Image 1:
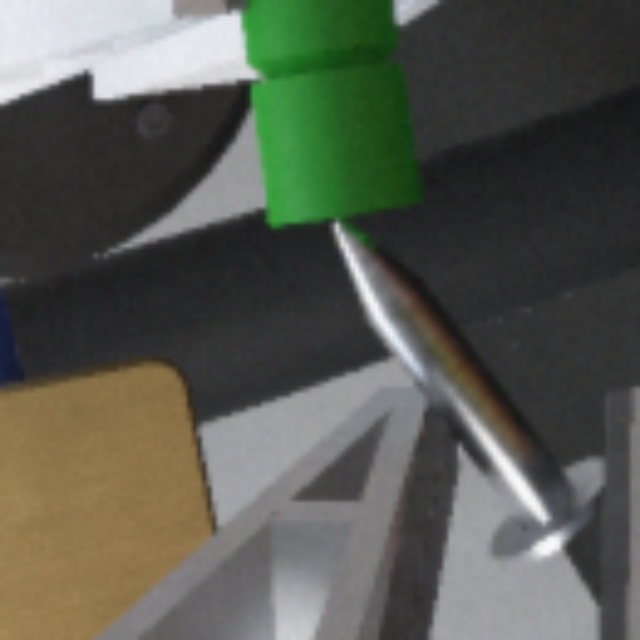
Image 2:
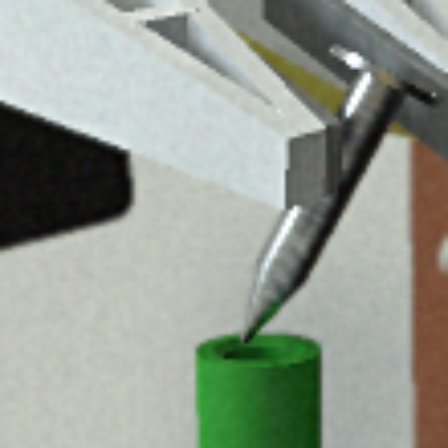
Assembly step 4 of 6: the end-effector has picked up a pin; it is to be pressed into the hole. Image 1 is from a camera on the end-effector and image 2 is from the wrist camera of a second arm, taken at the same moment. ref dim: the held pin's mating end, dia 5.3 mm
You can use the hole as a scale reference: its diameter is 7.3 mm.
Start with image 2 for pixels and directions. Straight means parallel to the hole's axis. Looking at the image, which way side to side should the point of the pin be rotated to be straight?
Right
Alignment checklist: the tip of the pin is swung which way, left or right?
left
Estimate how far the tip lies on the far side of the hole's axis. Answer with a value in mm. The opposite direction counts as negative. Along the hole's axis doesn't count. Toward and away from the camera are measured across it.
2
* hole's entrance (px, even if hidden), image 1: (347, 212)
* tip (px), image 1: (336, 219)
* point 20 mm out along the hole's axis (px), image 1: (383, 465)
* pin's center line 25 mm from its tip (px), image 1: (520, 469)
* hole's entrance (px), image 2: (258, 348)
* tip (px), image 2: (243, 341)
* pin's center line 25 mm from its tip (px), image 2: (364, 117)
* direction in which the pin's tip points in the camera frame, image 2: [-0.47, 0.88, 0.10]
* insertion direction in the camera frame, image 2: [0.00, 0.98, 0.19]
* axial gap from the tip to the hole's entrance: 0 mm
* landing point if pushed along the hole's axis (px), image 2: (243, 344)
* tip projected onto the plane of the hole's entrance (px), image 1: (335, 215)
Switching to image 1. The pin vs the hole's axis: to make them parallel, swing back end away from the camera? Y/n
no
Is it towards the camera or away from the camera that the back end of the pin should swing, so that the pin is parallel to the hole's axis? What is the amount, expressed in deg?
towards, 7°
